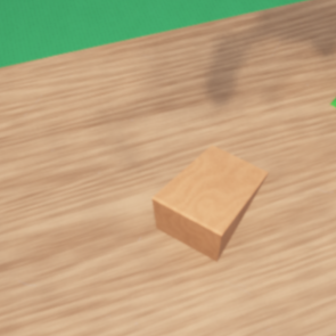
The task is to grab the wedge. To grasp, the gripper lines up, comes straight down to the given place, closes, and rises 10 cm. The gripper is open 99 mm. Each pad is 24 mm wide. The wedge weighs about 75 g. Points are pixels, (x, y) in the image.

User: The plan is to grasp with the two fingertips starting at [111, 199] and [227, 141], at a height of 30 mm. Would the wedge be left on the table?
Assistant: Yes
